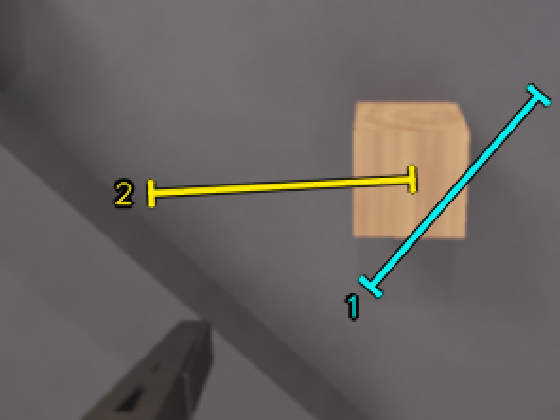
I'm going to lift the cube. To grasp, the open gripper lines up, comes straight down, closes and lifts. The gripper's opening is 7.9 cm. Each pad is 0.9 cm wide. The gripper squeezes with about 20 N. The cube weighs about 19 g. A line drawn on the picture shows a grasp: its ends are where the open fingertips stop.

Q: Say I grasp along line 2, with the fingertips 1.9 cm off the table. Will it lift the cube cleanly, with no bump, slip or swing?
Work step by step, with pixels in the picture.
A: Open fingertips: (151, 193) and (412, 179)
Way in: a finger hits the cube at (416, 208).
Answer: No.
